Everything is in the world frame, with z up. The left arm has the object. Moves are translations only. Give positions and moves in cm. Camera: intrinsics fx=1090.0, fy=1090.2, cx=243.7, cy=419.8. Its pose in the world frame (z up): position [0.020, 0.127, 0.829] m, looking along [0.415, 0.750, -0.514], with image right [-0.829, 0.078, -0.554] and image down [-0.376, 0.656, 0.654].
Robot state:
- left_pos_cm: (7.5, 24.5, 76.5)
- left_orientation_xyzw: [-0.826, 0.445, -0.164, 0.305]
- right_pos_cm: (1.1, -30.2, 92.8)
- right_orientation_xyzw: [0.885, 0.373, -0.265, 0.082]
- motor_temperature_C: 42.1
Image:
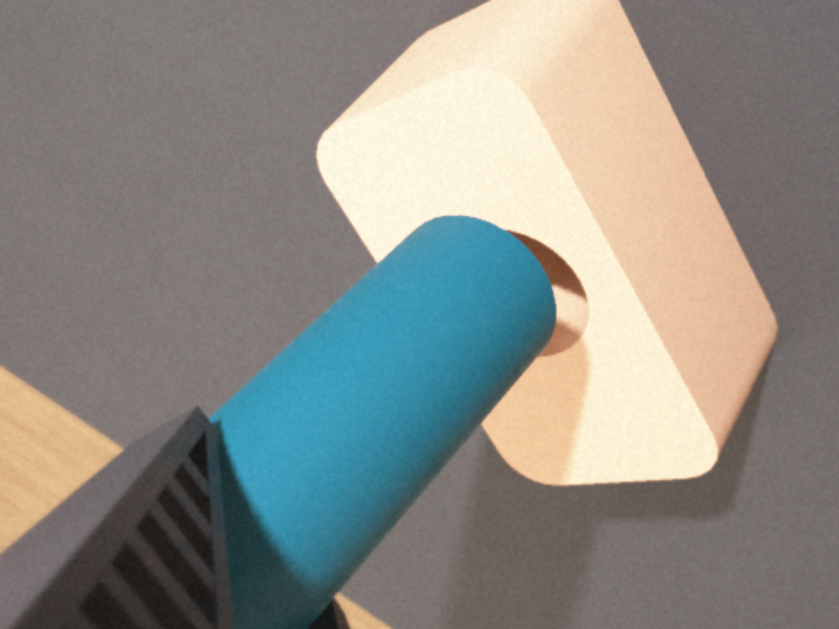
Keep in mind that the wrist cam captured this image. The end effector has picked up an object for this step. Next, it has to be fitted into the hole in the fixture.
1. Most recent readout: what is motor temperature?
42.1 C

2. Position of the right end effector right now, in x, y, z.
(1.1, -30.2, 92.8)

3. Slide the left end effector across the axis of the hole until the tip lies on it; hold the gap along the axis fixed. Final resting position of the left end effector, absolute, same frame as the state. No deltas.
(7.7, 26.4, 76.5)
